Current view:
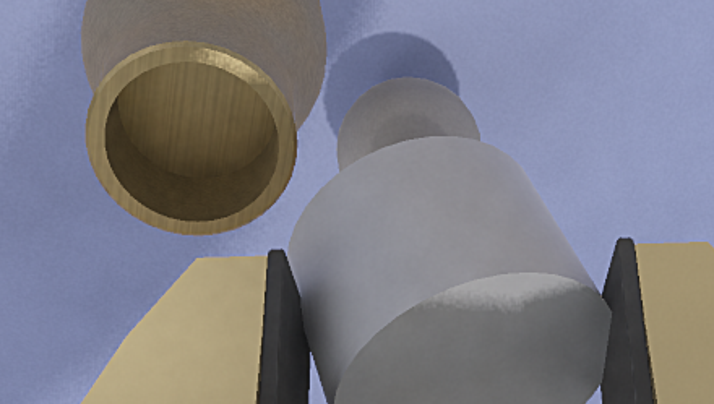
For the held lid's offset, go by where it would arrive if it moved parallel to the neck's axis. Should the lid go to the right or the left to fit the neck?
It should go to the left.
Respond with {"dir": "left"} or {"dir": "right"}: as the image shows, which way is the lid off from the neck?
{"dir": "right"}
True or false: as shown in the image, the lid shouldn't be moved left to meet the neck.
False
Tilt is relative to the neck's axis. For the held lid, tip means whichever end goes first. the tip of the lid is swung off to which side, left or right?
left
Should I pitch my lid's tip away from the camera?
Yes.
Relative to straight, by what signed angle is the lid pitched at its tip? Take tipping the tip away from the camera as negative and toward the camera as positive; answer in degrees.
+14°
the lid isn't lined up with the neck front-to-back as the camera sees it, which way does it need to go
forward, toward the camera
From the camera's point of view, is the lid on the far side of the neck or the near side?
The far side
